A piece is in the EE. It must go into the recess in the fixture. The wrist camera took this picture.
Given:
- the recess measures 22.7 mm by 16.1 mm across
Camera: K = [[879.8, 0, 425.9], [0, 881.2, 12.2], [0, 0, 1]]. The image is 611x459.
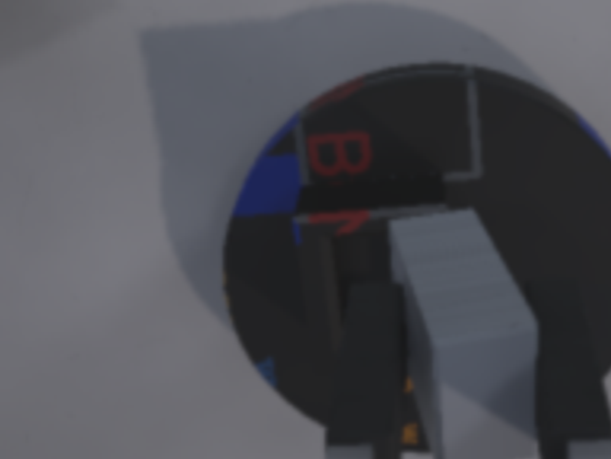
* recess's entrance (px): [378, 292]
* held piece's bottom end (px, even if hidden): [433, 269]
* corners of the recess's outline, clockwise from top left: [329, 243], [415, 236], [425, 340], [342, 346]
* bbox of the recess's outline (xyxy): [329, 236, 425, 346]
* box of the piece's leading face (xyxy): [392, 211, 471, 326]
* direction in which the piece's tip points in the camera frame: [-0.20, -0.23, 0.95]
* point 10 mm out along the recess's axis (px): [376, 325]
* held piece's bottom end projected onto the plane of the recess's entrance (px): [430, 206]

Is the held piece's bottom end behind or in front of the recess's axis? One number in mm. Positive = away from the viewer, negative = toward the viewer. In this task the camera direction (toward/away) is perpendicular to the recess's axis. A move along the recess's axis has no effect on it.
-18.4

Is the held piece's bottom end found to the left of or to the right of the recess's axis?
right

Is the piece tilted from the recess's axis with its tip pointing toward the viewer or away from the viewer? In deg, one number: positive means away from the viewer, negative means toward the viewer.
2

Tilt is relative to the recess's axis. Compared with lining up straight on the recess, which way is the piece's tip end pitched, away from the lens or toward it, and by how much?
Away from the lens, 2°

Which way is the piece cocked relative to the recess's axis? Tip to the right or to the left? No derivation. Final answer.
left

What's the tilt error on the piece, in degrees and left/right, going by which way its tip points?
11° left

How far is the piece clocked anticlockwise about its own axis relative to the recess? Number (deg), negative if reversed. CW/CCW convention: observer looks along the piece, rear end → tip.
-2
